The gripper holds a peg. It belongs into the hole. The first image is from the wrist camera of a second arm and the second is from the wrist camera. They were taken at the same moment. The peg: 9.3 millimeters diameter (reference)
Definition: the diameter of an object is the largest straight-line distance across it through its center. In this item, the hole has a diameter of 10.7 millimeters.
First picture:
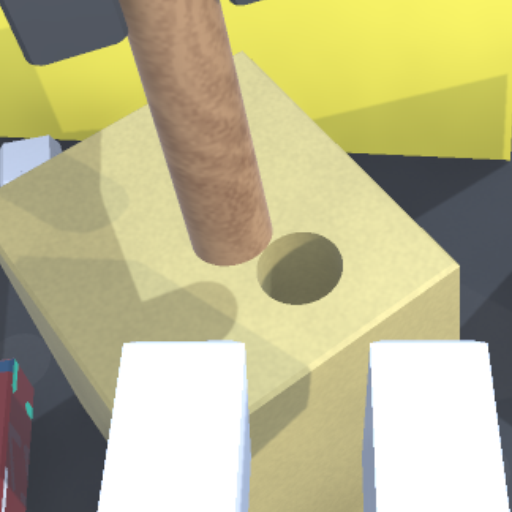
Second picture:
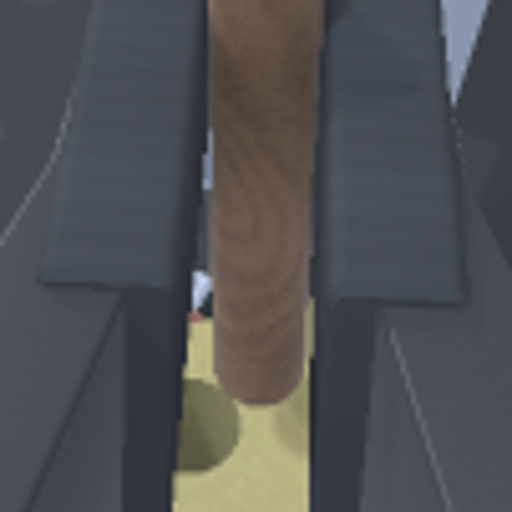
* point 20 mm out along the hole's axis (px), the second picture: (191, 295)
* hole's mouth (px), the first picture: (299, 267)
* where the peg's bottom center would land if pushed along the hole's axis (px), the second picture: (256, 427)
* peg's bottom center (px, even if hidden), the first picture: (233, 239)
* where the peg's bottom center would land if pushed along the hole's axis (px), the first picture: (246, 286)
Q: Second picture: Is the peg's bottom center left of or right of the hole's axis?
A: right
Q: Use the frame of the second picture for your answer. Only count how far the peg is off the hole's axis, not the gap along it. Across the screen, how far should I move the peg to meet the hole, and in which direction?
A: 6.9 mm to the left
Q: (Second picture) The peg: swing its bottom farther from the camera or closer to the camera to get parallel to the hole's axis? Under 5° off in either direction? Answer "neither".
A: closer
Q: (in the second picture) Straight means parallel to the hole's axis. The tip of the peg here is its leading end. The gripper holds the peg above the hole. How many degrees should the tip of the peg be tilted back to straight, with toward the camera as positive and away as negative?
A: +9°
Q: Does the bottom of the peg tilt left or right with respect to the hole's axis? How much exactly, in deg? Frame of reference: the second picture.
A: right, 1°
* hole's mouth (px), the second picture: (189, 425)
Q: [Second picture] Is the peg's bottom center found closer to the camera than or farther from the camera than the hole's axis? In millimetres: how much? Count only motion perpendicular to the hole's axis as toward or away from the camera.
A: closer, 0.1 mm
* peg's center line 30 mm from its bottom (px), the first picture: (175, 26)
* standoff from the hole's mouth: 10.1 mm
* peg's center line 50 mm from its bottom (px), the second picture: (264, 54)
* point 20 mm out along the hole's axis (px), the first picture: (279, 166)
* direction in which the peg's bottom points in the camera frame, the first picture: [0.08, 0.71, 0.69]
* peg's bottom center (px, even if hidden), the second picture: (259, 364)
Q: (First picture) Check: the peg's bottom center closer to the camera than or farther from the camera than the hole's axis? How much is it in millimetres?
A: closer, 0.9 mm
